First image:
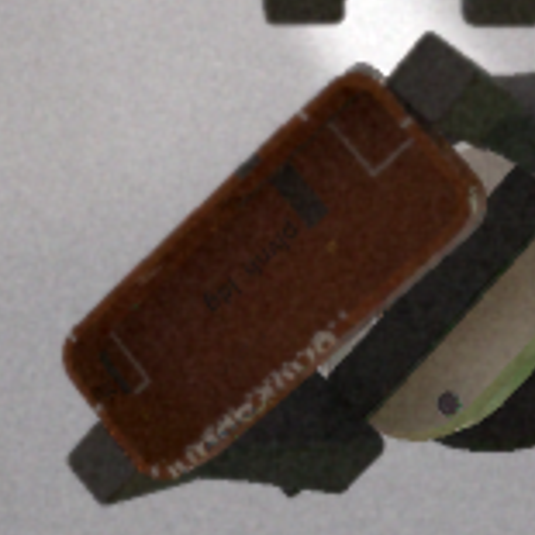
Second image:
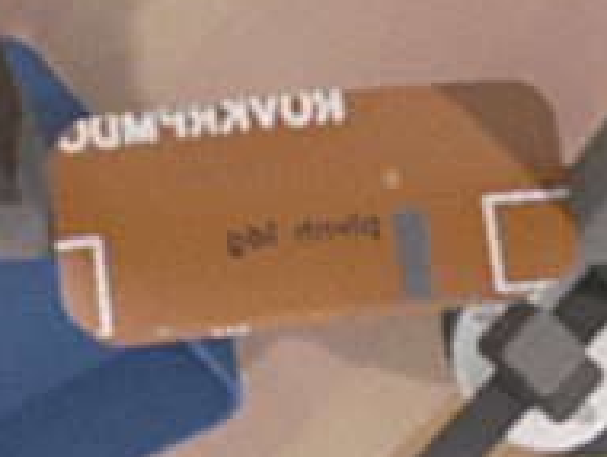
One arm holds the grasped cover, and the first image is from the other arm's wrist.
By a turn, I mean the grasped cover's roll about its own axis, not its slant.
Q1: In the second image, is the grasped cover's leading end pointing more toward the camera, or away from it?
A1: Away

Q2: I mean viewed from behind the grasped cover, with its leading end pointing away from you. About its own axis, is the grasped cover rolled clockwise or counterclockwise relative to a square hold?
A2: Counterclockwise

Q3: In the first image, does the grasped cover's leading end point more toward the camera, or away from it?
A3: Toward

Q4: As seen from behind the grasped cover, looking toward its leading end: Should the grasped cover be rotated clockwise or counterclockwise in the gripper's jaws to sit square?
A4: Clockwise
